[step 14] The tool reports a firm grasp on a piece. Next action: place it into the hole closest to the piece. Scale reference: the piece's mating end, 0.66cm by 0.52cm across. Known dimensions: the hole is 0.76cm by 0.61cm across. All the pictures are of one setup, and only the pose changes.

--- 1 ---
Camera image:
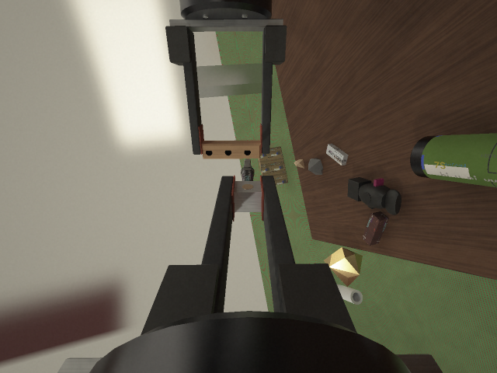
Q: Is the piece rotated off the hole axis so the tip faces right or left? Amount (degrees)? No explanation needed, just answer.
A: 0°
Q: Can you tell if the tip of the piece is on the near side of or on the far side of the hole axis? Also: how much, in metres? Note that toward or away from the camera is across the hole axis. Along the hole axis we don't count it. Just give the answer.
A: 0.0000 m
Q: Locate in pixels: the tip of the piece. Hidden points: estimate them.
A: (247, 160)
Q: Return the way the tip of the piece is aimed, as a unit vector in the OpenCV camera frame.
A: [-0.01, -0.46, 0.89]

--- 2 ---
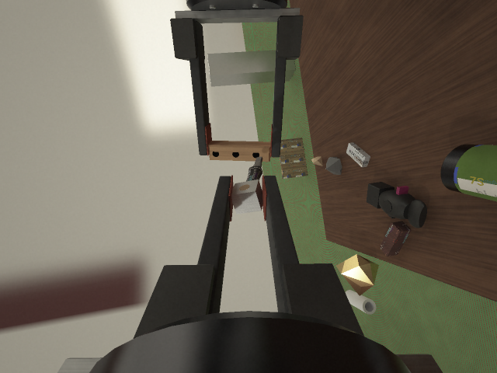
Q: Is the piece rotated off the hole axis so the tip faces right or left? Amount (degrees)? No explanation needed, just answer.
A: 4° right
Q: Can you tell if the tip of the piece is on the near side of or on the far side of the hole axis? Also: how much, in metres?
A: 0.0008 m to the near side
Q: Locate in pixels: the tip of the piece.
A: (259, 158)
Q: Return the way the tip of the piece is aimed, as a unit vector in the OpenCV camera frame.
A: [0.17, -0.50, 0.85]

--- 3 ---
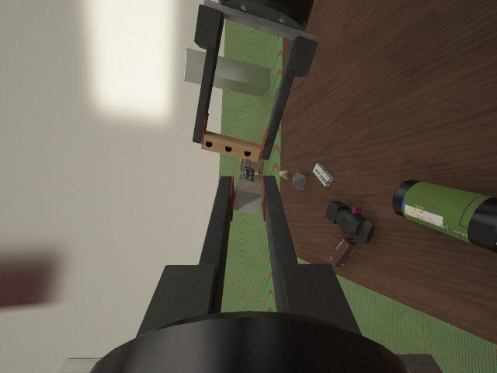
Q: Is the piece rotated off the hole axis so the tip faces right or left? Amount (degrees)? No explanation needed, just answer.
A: 0°
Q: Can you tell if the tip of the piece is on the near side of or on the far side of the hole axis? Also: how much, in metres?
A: 0.0001 m to the near side
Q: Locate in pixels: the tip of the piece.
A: (247, 160)
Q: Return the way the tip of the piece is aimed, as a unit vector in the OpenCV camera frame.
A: [-0.01, -0.46, 0.89]

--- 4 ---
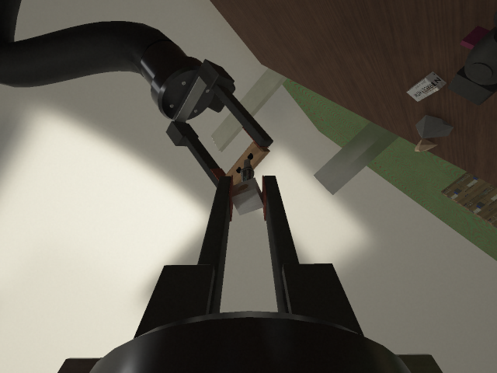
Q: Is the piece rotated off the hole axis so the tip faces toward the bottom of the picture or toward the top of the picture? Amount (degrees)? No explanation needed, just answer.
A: 20° up
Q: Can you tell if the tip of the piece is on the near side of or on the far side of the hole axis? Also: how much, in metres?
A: 0.0028 m to the near side
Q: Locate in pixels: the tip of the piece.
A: (247, 160)
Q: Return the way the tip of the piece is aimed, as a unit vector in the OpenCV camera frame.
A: [-0.01, -0.46, 0.89]

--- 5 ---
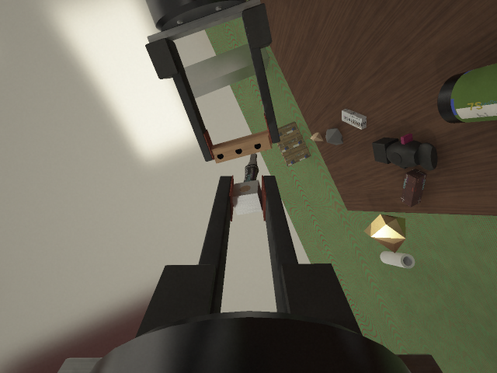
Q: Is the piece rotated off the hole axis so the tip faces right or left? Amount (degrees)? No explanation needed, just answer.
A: 6° right
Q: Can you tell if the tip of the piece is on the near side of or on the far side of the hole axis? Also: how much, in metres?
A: 0.0004 m to the far side
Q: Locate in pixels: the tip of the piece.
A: (253, 154)
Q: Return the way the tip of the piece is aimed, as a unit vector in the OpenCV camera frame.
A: [0.08, -0.55, 0.83]

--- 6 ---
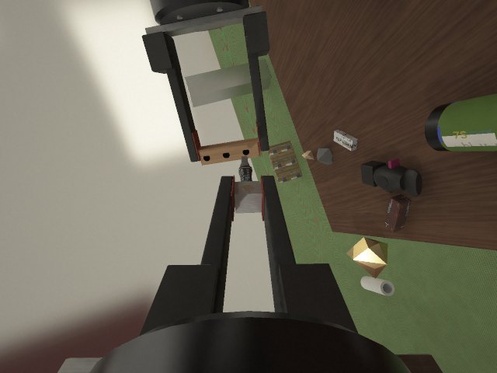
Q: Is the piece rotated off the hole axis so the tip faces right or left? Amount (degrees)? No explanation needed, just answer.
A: 3° left
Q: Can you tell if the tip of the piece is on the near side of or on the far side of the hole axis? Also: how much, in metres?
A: 0.0009 m to the far side
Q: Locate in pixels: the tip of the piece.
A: (244, 157)
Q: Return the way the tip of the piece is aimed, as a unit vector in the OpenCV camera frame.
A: [-0.05, -0.51, 0.86]

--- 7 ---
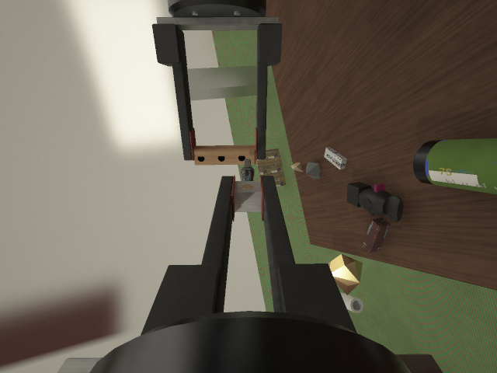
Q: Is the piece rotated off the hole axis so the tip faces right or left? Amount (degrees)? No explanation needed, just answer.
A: 1° right
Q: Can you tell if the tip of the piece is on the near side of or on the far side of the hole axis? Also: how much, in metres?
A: 0.0008 m to the near side
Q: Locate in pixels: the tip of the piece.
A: (247, 160)
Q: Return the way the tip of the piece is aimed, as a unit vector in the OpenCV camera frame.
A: [-0.01, -0.46, 0.89]
